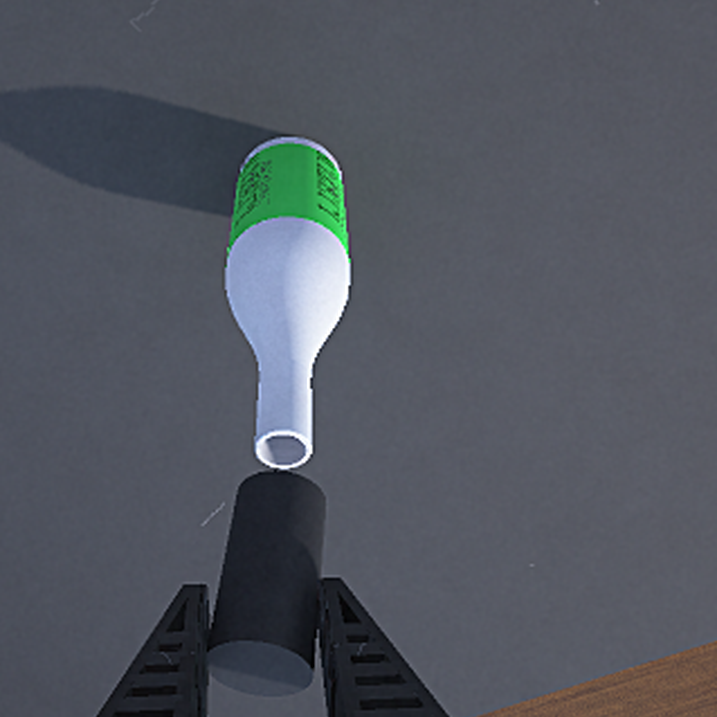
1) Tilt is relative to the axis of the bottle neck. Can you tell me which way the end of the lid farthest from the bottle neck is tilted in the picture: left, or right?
Left

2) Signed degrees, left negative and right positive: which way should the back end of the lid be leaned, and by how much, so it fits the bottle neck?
+5.1°

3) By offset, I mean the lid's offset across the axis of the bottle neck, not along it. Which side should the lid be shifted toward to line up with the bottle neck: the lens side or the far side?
the lens side

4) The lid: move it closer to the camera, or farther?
Closer
